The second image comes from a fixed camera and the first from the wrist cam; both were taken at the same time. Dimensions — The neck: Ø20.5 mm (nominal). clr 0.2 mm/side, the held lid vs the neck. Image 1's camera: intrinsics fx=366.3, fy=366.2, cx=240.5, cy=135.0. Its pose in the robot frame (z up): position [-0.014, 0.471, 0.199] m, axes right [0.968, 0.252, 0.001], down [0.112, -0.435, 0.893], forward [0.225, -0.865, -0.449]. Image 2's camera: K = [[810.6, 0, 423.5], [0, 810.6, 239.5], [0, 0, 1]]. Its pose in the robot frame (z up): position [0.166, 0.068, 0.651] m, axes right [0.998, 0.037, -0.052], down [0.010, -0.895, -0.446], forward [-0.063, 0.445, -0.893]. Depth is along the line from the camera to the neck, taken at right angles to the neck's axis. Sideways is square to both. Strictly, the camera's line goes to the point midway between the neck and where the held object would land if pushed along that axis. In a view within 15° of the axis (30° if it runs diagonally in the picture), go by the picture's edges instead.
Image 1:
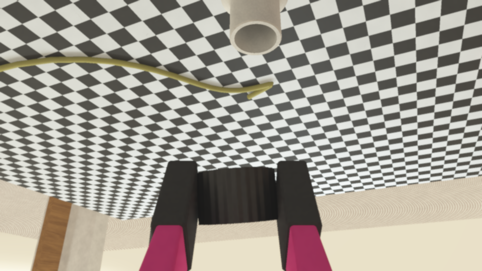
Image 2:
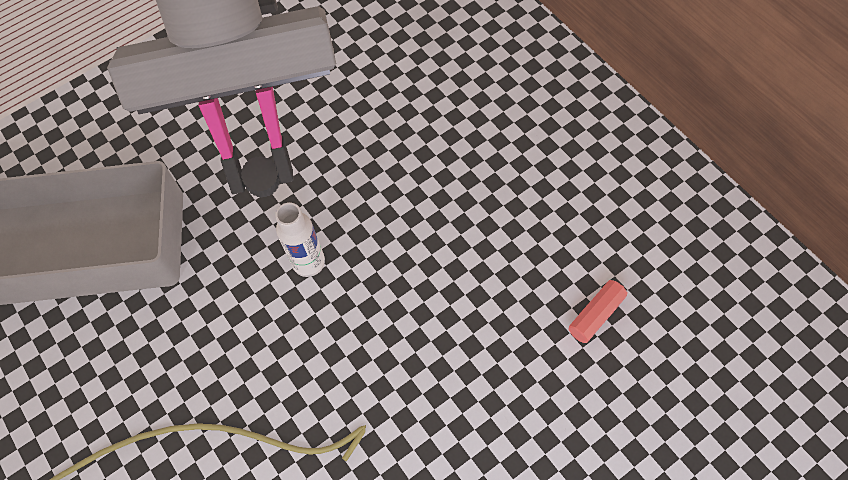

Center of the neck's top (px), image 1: [255, 39]
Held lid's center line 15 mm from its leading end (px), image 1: [238, 218]
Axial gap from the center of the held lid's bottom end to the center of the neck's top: 55.3 mm
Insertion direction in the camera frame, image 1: [0.00, -0.89, 0.45]
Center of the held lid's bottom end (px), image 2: [262, 180]
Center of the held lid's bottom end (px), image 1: [235, 171]
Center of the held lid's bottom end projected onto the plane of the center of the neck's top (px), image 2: [278, 216]
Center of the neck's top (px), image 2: [288, 213]
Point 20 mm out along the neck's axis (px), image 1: [256, 81]
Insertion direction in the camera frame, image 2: [0.05, 0.45, 0.89]

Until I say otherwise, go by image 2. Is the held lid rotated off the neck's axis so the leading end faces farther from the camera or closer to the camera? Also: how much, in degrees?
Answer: Farther, 16 deg
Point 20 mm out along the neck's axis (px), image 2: [282, 201]

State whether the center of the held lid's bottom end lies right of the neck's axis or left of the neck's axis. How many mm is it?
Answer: Left, 7.6 mm

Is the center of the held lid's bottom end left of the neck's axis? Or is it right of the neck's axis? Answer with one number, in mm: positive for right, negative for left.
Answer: -7.6
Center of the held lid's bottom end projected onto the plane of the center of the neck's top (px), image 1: [236, 40]
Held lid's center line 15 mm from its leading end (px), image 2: [259, 174]

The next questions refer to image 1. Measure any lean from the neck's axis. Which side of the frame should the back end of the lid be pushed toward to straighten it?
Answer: Left
